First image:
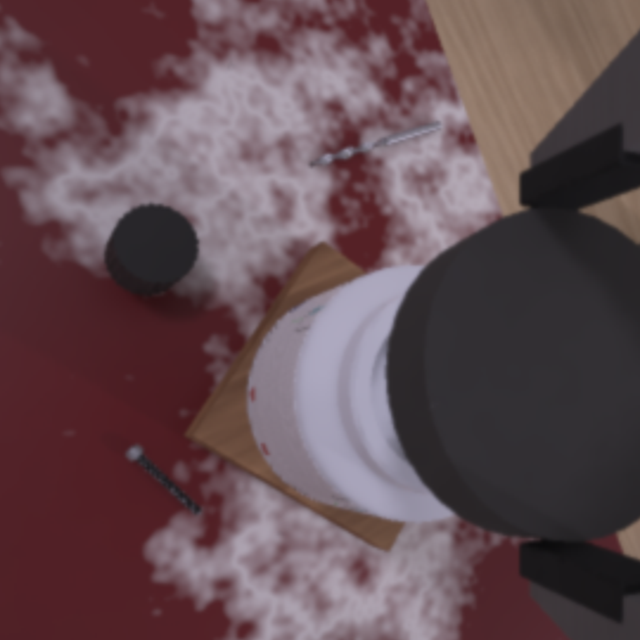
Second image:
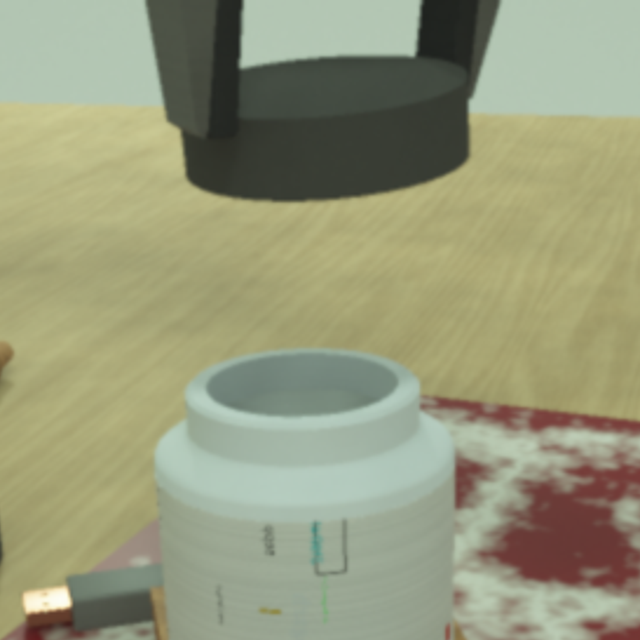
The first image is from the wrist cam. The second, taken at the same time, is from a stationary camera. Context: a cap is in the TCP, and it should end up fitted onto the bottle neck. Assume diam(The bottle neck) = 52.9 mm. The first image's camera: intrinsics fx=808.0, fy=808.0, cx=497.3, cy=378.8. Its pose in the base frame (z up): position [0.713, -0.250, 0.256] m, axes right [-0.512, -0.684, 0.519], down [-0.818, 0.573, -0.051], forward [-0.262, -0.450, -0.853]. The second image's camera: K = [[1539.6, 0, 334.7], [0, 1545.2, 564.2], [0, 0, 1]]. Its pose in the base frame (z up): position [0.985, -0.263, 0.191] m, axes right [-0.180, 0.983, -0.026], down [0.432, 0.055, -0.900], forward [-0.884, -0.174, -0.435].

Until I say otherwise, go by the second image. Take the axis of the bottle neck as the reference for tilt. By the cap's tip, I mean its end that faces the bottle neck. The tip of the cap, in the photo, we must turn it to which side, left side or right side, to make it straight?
left

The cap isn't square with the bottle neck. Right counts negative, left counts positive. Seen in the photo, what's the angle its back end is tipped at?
3°
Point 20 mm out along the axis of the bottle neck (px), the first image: [492, 386]
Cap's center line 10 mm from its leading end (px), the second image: [323, 112]
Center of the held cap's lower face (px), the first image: [527, 381]
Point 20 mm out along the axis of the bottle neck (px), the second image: [298, 296]

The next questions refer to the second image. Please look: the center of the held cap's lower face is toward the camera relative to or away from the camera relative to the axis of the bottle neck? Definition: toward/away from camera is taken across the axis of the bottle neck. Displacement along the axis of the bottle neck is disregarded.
Toward

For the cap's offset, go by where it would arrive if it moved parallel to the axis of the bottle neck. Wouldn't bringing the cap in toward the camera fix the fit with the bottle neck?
No
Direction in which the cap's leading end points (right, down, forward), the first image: [-0.52, 0.12, 0.85]

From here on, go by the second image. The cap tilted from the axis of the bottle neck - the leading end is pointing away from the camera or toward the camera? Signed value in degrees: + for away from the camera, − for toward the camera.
3

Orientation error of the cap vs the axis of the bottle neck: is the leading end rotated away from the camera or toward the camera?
Away
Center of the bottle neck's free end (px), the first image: [451, 390]
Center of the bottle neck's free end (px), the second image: [302, 383]
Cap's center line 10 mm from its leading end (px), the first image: [557, 374]
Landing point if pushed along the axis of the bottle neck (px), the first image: [414, 391]
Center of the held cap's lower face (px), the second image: [327, 162]
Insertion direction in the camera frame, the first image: [-0.52, 0.05, 0.85]
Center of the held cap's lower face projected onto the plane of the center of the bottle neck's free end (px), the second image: [334, 393]
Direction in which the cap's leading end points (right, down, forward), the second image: [0.07, 0.88, 0.48]

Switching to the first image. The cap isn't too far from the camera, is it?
No, it isn't.

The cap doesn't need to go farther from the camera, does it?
Yes, it does.
